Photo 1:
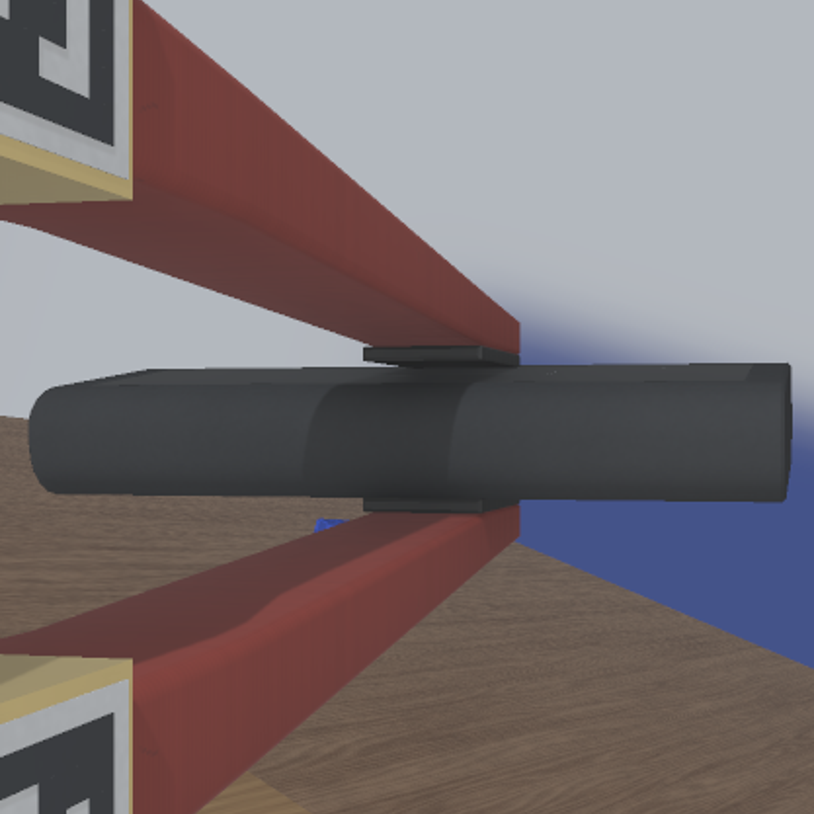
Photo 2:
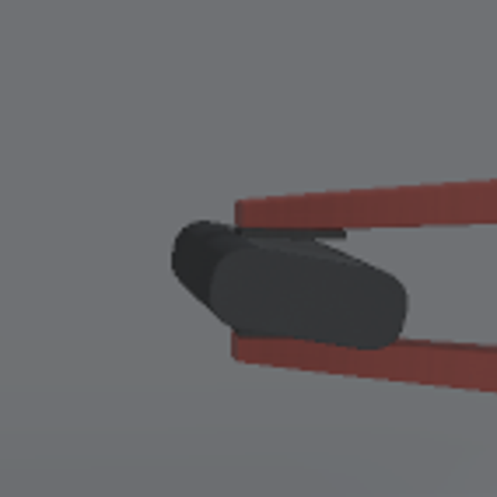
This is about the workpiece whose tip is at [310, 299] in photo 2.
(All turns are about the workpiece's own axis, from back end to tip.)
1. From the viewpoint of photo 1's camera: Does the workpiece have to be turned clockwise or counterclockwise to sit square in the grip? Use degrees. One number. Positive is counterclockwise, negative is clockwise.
-9.3
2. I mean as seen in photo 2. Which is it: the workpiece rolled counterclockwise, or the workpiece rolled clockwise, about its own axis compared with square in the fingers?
Clockwise
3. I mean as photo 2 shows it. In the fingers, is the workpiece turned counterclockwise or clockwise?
Clockwise
